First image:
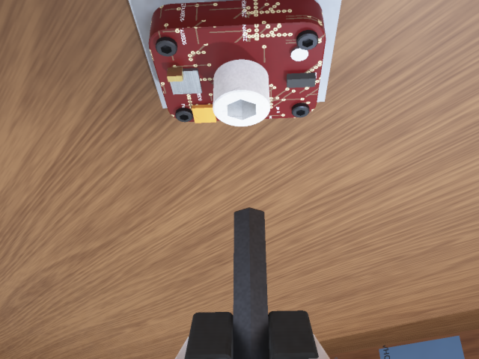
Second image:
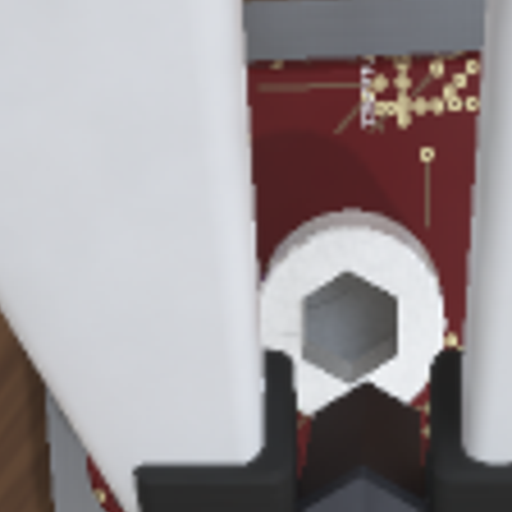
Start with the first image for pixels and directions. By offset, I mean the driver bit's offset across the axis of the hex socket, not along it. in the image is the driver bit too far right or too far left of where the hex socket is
too far right
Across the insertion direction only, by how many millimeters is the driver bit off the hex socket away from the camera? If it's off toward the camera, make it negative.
+3 mm
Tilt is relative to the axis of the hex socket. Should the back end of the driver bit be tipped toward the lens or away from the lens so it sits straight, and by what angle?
Away from the lens, 3°
